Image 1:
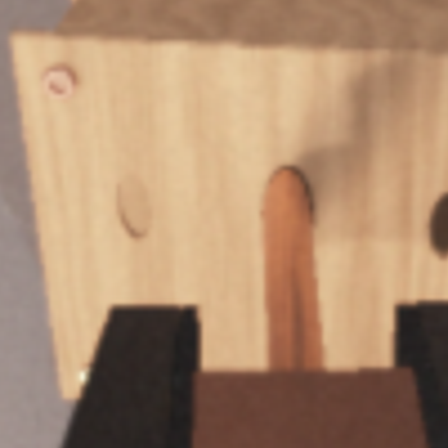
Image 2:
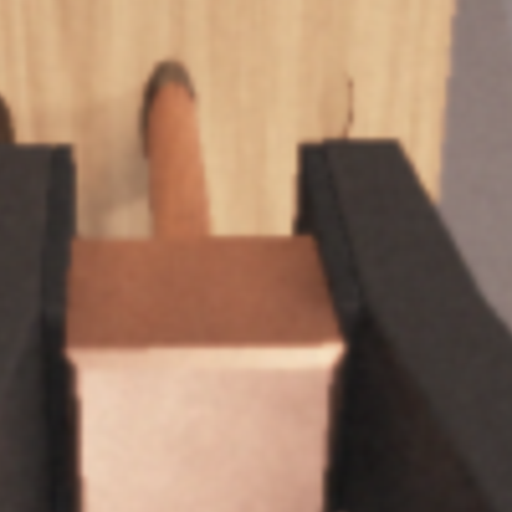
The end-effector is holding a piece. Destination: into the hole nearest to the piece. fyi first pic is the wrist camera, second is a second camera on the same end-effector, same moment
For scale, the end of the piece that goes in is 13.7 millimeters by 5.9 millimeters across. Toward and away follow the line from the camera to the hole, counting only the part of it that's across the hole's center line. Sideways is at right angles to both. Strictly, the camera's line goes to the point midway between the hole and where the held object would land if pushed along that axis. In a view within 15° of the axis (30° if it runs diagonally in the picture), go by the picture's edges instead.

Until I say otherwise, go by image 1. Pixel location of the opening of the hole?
(288,216)

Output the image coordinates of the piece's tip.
(285,217)

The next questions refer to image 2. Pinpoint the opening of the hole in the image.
(168,120)

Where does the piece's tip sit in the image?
(172,138)

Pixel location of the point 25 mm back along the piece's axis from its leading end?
(182,240)

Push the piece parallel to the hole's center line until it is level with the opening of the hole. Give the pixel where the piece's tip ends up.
(168,131)

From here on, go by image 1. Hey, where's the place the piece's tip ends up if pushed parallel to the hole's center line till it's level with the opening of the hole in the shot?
(288,207)

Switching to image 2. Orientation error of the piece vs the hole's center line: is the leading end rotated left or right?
right

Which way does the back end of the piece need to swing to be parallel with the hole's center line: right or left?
right

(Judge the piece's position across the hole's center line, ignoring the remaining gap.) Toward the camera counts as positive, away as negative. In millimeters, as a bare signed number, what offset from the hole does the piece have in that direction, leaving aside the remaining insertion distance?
-1.1
